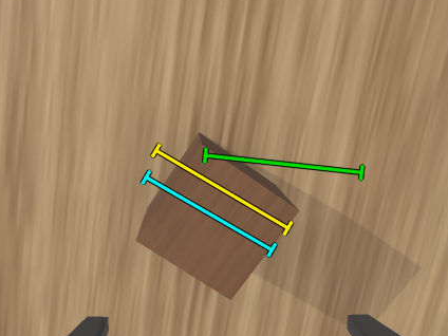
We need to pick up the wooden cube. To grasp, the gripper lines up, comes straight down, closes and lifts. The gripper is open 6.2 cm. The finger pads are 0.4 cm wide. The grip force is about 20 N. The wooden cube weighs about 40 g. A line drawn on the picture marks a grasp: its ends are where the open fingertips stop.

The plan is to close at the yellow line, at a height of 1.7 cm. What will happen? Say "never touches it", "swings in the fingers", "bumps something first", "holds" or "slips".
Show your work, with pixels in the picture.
Open fingertips: (156, 150) and (287, 228)
Way in: clear.
The fingers overlap it by 2.4 cm from their tips.
Width at the pads: 4.0 cm
Once gripped, the pads press on it head-on.
Weight: about 40 g
Center of mass: (213, 208), 0.8 cm horizontally from the middle of where it's gripped
The pads can hold that.
Answer: holds
